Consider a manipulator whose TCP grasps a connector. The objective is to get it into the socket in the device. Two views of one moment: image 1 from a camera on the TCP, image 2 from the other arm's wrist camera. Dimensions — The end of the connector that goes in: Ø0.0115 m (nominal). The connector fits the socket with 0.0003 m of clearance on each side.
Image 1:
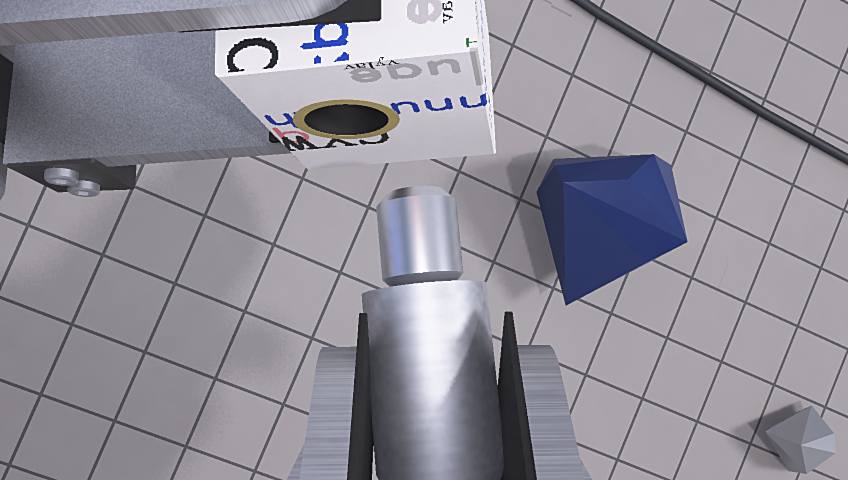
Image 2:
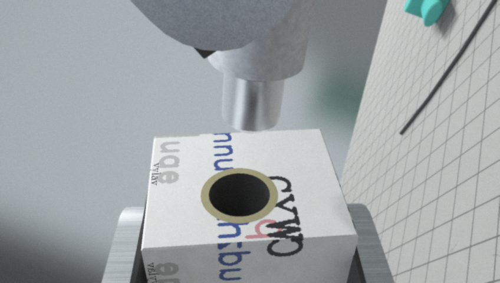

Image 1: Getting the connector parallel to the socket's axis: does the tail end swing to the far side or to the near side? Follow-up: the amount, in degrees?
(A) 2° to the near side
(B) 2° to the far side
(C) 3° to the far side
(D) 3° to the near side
D
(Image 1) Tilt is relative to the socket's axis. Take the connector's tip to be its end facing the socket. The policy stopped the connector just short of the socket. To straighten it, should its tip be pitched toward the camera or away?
Its tip should be pitched away from the camera.
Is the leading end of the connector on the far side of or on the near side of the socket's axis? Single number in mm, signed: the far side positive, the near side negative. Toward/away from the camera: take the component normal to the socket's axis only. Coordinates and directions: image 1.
1.0
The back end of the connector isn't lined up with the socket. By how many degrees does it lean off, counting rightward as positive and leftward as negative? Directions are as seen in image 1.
+3°
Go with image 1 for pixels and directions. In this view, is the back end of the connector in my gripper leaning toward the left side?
No
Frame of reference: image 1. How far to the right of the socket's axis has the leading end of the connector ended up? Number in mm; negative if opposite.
9.6
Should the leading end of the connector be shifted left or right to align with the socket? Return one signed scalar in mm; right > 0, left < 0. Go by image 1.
-9.6
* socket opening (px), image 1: [346, 120]
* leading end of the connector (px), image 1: [415, 192]
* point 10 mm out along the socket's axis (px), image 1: [347, 186]
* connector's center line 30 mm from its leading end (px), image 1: [434, 404]
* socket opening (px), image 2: [239, 194]
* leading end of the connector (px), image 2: [250, 122]
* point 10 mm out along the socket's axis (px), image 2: [239, 155]
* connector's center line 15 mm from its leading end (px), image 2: [256, 53]
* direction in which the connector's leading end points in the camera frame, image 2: [-0.08, 0.81, 0.58]
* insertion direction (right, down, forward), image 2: [-0.01, 0.78, 0.62]
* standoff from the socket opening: 10.8 mm
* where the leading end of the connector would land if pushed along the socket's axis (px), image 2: [249, 162]
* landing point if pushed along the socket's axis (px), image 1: [412, 121]
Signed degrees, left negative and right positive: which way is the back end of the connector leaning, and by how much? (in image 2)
+4°
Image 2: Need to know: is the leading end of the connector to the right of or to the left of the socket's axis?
right
